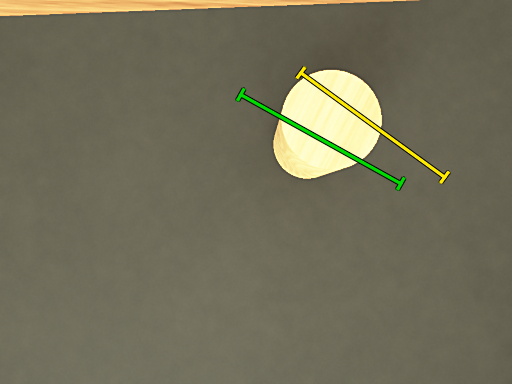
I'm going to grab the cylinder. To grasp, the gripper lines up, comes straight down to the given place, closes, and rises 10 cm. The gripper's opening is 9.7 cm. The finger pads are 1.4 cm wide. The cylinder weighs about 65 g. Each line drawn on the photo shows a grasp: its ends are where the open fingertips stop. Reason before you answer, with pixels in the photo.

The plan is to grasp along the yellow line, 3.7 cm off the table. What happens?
Open fingertips: [300, 72] and [444, 177]
Way in: clear.
The fingers overlap it by 3.2 cm from their tips.
They only catch its edge, so the first finger pushes it aside.
Answer: A finger catches its edge, and pushes it aside.
